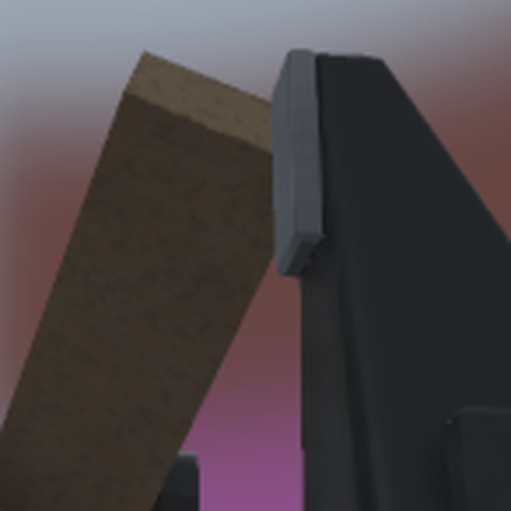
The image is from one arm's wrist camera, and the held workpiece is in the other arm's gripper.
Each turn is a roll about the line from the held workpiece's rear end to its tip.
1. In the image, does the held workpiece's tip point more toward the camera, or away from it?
Toward

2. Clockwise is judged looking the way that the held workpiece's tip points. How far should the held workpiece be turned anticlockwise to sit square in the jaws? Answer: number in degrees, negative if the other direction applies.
-17

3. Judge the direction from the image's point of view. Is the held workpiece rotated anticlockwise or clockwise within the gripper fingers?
Clockwise

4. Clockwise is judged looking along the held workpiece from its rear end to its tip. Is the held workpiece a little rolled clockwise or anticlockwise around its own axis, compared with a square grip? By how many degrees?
Anticlockwise, 17°
